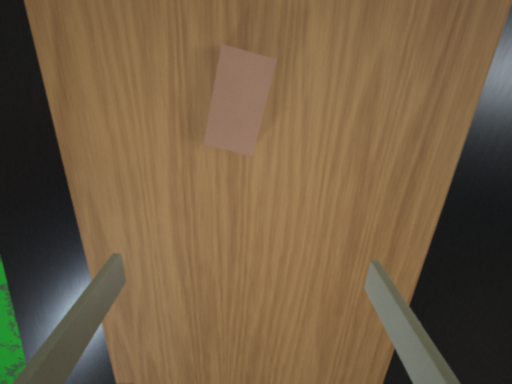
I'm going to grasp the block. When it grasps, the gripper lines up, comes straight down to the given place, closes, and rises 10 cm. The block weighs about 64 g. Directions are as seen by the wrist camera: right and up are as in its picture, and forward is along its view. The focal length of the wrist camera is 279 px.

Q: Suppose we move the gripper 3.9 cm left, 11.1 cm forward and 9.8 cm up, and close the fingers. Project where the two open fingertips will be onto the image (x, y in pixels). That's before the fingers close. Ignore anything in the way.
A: [140, 111] and [266, 116]

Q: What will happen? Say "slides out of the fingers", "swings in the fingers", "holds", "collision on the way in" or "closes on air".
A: holds
